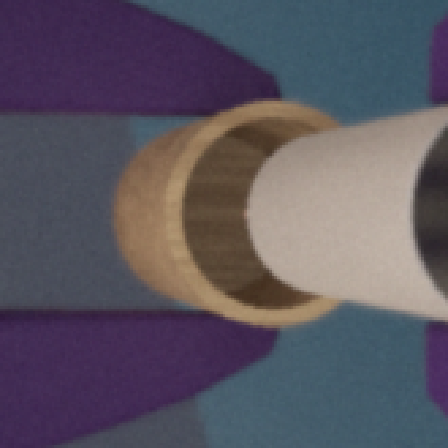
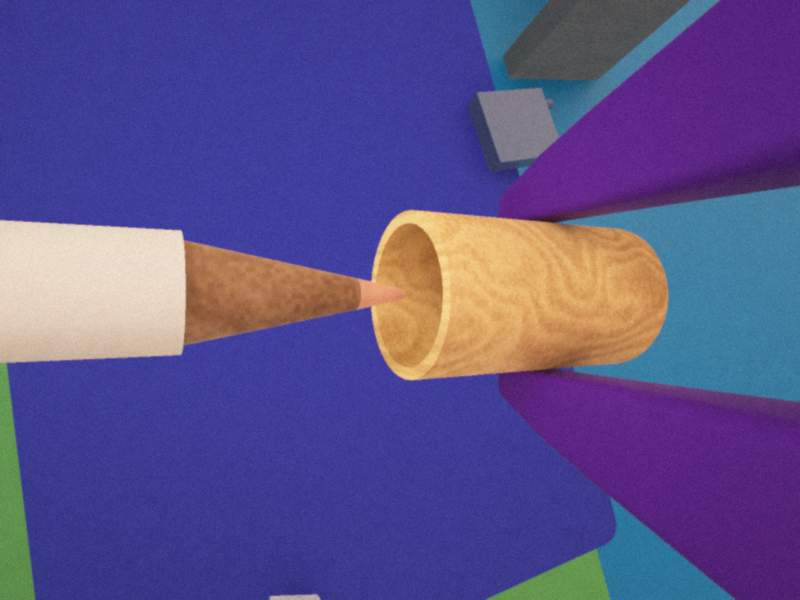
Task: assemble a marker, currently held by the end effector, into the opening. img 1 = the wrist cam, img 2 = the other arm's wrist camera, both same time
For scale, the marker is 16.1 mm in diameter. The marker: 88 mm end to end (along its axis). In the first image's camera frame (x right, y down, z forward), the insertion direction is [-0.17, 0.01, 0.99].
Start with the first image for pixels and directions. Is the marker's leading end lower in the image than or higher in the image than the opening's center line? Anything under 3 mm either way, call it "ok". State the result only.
ok

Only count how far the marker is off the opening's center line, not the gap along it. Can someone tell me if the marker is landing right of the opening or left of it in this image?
It's landing left of it.

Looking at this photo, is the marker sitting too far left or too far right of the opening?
It's sitting too far left.
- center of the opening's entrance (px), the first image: (275, 213)
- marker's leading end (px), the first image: (251, 214)
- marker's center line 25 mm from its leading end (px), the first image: (305, 213)
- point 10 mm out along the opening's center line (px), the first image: (296, 213)
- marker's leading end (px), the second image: (402, 294)
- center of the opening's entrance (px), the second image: (405, 295)
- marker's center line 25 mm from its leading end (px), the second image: (240, 293)
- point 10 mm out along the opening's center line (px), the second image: (349, 294)
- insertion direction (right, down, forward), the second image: [0.89, 0.00, 0.46]
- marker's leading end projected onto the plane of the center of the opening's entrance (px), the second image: (415, 294)
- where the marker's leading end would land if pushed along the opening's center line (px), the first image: (246, 214)
